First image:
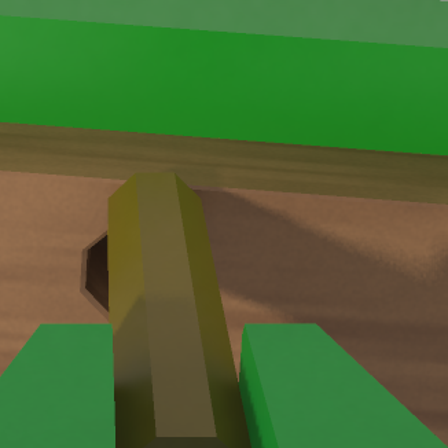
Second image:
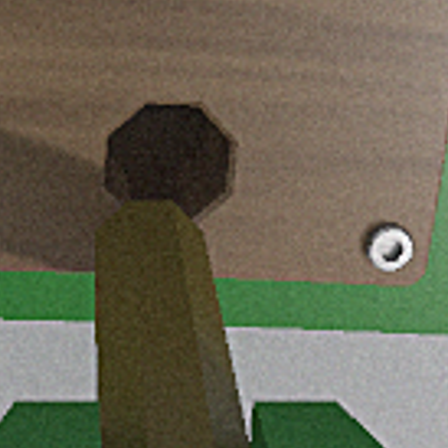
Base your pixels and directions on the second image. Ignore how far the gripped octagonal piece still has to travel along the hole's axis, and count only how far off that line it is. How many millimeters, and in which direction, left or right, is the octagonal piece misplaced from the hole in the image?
5.1 mm, left

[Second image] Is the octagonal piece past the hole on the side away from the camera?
Yes

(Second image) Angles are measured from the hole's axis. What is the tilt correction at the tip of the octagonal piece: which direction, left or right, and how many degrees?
Left, 3°

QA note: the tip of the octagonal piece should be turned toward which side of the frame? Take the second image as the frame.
Left

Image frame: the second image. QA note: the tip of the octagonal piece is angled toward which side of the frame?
Right
